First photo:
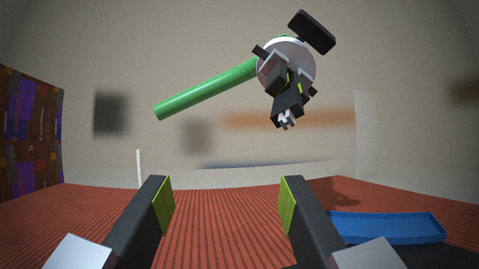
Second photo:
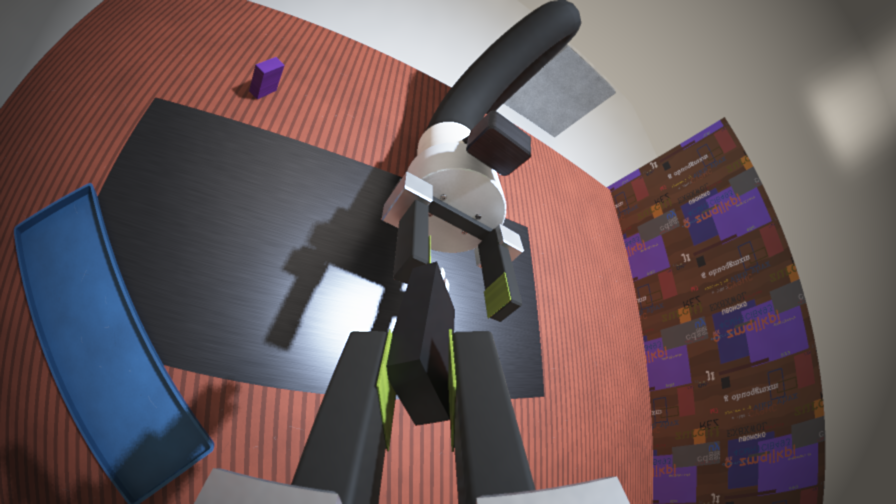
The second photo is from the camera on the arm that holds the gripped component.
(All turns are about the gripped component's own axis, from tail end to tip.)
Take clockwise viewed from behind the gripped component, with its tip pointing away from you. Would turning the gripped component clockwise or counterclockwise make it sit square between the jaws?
Clockwise

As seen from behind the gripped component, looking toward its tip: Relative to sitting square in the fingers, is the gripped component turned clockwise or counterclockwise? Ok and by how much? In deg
19° counterclockwise

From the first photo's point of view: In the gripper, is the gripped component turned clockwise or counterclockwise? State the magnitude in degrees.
19° clockwise

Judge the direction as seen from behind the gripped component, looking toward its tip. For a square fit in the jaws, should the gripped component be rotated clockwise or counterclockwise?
Clockwise
